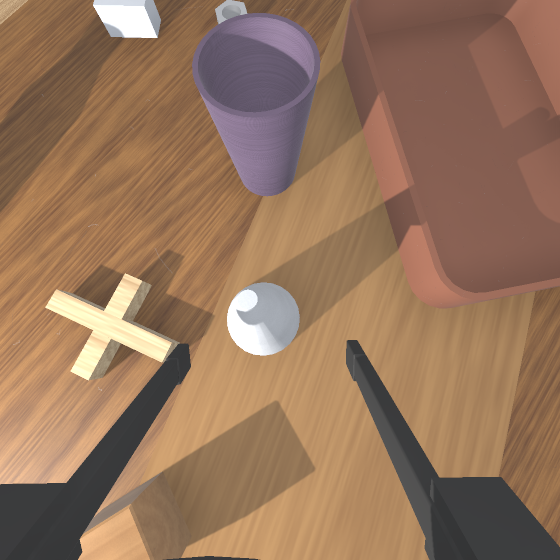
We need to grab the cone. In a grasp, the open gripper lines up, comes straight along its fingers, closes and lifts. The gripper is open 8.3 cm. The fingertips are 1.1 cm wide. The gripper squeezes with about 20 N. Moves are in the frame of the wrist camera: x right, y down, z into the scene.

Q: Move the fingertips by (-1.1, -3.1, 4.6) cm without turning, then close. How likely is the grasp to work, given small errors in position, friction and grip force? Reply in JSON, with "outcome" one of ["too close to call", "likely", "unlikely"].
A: {"outcome": "too close to call"}

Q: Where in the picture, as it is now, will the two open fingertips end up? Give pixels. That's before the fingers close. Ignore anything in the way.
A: (195, 294) and (315, 291)

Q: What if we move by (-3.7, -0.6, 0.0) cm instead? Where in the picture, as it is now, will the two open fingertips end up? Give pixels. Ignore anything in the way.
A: (121, 343) and (276, 340)

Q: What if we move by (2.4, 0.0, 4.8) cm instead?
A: (246, 337) and (365, 335)

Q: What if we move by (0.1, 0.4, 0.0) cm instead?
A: (191, 363) and (346, 360)

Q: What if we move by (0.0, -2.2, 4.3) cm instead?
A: (210, 307) and (332, 304)

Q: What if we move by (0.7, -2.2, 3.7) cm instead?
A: (218, 308) and (343, 305)

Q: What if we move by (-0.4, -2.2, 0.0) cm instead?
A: (182, 314) and (338, 310)

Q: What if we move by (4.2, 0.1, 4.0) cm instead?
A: (271, 342) and (395, 339)

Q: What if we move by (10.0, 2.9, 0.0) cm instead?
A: (378, 409) and (535, 406)
